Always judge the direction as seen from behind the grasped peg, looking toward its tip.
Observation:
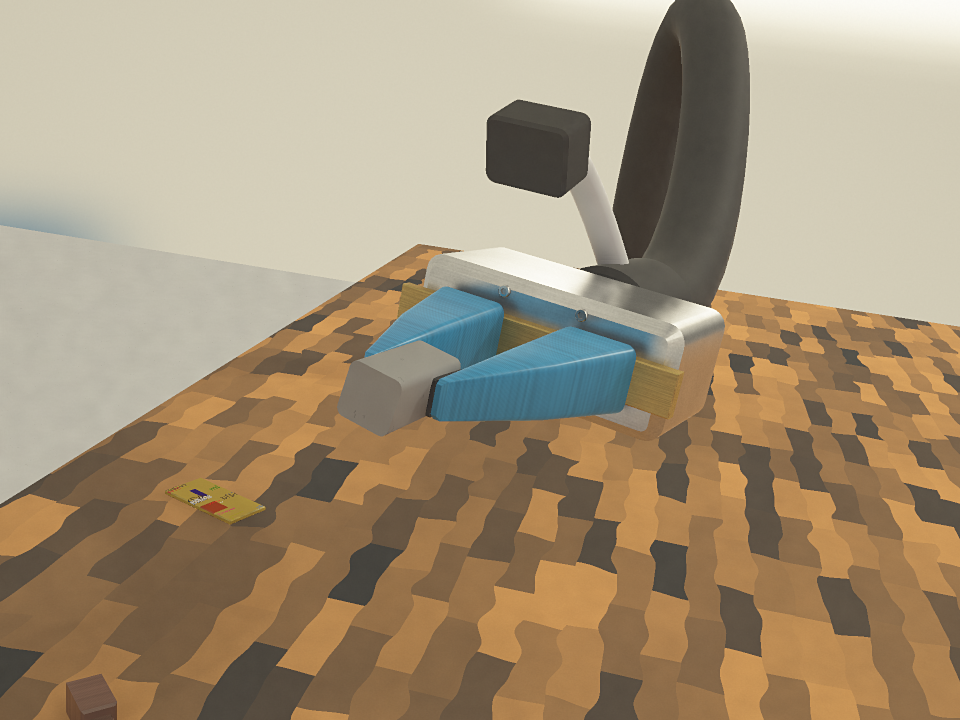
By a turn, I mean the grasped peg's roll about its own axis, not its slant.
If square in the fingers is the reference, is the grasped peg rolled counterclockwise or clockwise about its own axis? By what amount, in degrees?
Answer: Counterclockwise, 8°
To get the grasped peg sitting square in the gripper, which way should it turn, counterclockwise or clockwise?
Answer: Clockwise
